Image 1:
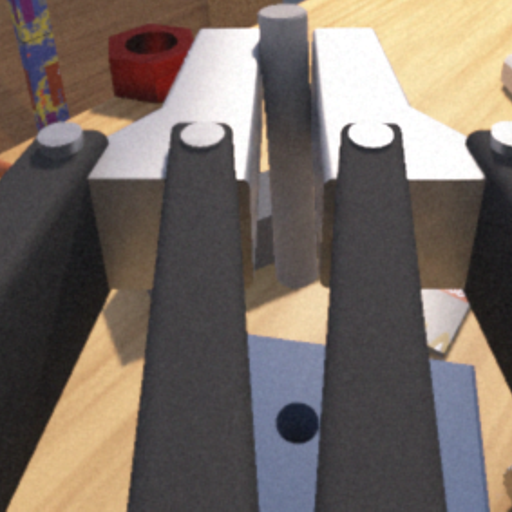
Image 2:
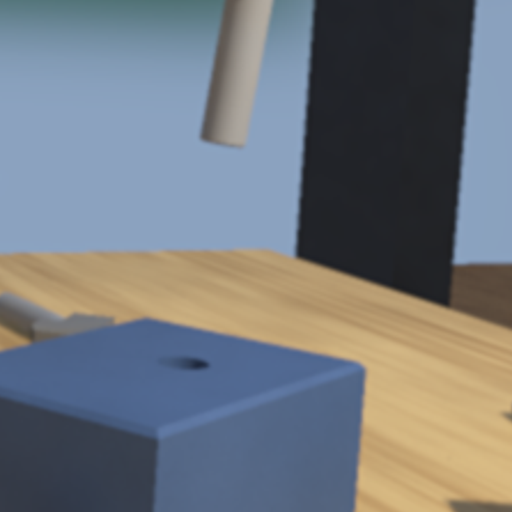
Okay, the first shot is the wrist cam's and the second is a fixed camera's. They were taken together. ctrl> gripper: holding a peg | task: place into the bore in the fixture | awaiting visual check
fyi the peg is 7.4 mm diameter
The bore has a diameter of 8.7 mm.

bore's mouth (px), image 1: (297, 422)
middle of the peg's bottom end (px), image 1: (296, 275)
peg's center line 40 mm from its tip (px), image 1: (285, 66)
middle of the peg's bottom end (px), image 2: (222, 143)
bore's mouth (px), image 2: (182, 362)
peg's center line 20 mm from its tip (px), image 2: (245, 19)
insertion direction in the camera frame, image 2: [-0.05, 0.99, 0.12]
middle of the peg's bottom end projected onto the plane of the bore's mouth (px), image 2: (207, 366)
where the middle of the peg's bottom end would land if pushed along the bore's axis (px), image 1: (295, 403)

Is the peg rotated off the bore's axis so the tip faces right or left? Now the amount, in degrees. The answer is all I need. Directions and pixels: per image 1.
right, 3°

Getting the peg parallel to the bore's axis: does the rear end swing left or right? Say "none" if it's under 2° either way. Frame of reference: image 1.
right

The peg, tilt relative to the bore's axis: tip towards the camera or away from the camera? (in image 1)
towards

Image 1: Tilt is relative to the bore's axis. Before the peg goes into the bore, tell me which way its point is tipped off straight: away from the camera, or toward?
Toward

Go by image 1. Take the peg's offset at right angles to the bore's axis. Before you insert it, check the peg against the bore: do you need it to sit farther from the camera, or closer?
Closer

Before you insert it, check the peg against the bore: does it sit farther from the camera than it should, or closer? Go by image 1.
Farther

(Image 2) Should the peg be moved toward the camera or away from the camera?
away from the camera
